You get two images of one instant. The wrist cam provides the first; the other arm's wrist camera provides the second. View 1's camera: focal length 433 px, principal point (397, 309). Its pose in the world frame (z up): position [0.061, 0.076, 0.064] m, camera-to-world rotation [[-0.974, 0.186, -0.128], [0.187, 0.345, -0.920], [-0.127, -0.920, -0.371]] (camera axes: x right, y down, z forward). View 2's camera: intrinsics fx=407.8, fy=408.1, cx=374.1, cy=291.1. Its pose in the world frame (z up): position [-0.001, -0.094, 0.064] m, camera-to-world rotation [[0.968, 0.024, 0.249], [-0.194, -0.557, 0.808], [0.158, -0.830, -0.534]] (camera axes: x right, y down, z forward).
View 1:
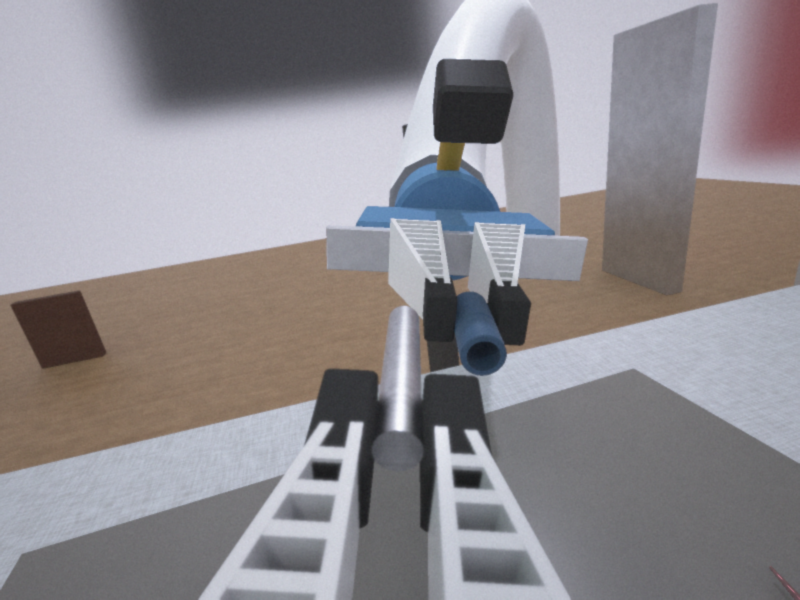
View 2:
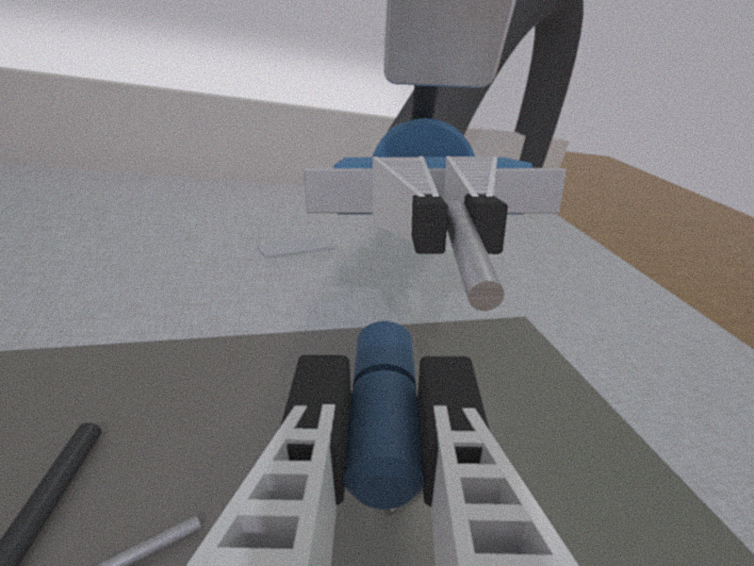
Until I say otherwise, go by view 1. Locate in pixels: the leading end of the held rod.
(404, 320)
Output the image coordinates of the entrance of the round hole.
(483, 356)
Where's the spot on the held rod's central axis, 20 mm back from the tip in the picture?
(402, 357)
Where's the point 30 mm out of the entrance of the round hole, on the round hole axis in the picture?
(504, 424)
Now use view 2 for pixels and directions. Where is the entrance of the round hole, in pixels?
(384, 342)
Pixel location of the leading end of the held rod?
(486, 296)
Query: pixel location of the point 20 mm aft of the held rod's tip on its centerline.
(470, 254)
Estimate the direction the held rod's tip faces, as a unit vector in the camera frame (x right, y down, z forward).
[-0.03, 0.53, -0.84]
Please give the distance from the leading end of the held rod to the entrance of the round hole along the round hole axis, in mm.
2.8
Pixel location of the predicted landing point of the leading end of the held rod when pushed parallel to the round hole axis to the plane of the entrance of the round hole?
(488, 303)
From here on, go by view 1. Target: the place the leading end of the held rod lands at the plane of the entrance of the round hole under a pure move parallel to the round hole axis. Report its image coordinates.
(404, 315)
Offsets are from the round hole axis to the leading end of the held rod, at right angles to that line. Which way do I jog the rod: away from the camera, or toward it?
away
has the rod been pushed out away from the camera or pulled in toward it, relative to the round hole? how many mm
pulled in toward the camera, 15.5 mm
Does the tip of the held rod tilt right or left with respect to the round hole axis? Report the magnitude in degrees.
0 deg
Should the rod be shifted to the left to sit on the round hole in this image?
No
